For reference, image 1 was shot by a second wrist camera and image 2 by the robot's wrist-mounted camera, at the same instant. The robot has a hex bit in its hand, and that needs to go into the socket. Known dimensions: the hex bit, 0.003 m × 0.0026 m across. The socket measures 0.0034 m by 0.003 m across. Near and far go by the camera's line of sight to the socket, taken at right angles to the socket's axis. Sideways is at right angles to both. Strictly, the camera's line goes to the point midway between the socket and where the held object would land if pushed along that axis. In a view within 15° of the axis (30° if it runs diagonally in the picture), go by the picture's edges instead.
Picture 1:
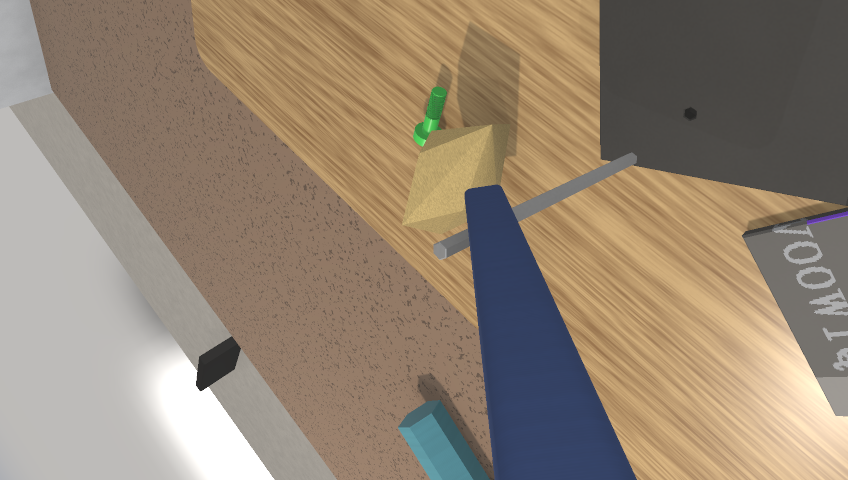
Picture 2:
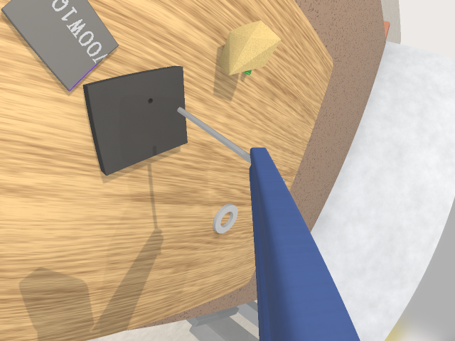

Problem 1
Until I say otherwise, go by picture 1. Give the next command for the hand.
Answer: Swing the hex bit's rear end 5° down in the image and 10° away from the camera, pivoting on its tip. Then push it straight in.

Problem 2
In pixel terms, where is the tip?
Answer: (631, 158)

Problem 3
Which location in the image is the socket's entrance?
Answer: (690, 113)

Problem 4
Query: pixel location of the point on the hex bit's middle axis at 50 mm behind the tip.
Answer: (506, 218)

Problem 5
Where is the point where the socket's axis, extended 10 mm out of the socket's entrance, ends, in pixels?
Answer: (672, 127)

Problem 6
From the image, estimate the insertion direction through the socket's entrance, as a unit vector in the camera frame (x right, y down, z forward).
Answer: [0.70, -0.46, 0.55]

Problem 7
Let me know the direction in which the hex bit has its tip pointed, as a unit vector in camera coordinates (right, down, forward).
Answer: [0.67, -0.30, 0.68]

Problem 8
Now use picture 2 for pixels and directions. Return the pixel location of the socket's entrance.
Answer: (150, 101)

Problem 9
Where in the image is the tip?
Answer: (179, 109)

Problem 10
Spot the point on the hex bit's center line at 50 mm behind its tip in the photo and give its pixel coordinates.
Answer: (248, 158)

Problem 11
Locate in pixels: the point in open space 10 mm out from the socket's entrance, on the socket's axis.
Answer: (159, 103)

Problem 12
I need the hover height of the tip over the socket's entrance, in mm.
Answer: 30.1 mm

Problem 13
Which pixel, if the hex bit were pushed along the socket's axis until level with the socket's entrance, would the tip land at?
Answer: (150, 100)

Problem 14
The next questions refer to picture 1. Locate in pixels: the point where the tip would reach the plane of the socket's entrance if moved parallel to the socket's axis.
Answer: (689, 114)
